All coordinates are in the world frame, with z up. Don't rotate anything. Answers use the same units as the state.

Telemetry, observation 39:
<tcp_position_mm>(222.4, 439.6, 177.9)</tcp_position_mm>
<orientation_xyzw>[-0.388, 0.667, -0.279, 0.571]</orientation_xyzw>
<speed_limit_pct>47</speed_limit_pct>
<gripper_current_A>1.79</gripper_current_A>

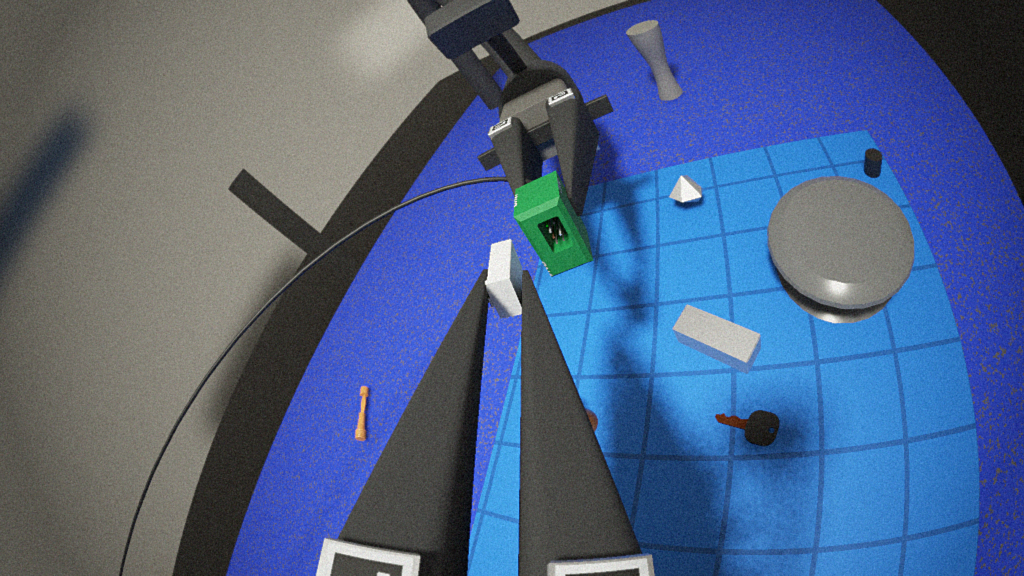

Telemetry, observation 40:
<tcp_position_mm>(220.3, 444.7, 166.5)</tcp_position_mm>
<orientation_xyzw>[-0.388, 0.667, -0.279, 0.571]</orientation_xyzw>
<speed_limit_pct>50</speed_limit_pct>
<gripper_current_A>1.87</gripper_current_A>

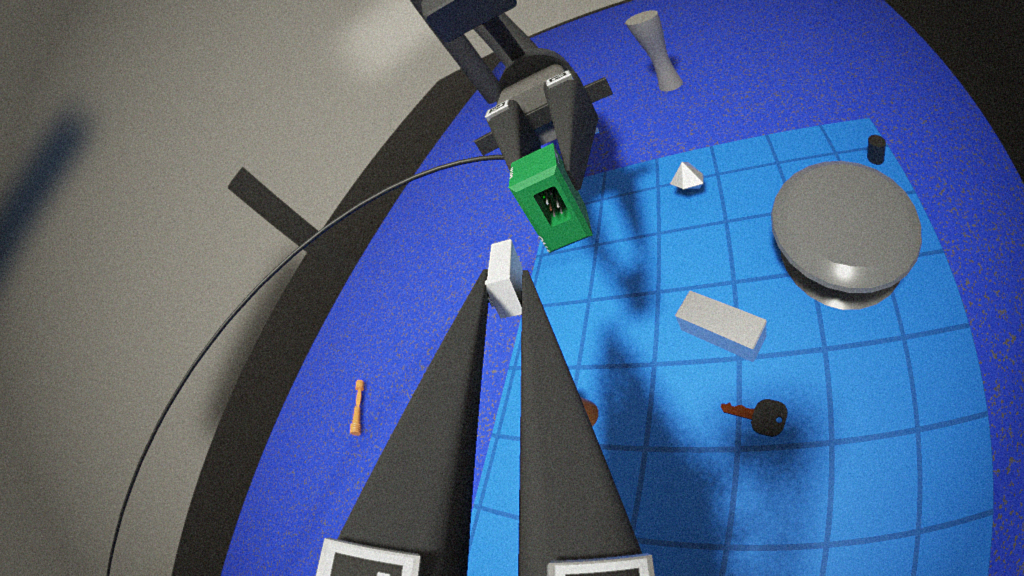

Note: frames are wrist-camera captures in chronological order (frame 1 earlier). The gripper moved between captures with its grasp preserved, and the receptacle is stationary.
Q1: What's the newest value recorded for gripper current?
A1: 1.87 A
